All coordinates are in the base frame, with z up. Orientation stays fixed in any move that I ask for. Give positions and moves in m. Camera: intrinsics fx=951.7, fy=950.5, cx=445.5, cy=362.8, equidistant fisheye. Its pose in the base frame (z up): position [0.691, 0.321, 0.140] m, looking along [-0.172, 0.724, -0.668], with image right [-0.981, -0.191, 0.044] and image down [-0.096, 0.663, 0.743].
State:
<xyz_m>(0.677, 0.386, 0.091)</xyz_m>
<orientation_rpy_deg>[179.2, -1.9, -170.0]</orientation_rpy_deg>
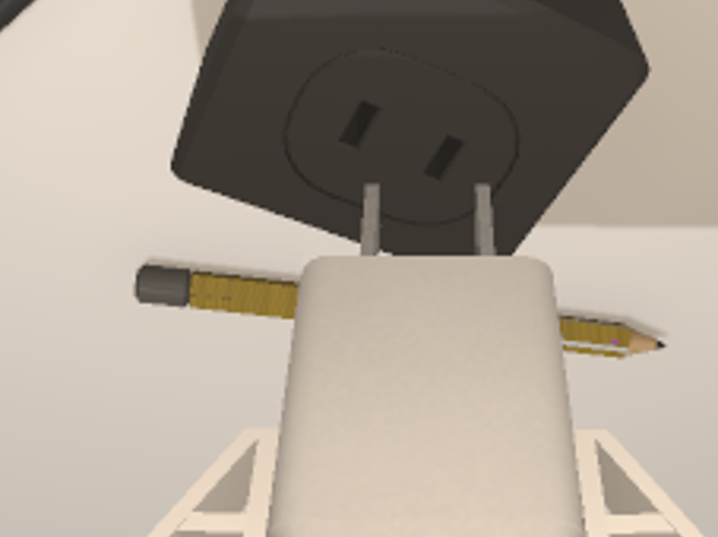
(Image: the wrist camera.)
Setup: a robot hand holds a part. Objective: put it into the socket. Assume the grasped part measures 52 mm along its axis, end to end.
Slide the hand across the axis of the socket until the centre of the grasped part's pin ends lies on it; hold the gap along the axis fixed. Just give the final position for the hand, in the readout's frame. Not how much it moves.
(0.679, 0.390, 0.091)

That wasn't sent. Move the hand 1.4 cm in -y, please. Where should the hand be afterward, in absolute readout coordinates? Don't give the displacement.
(0.677, 0.372, 0.091)
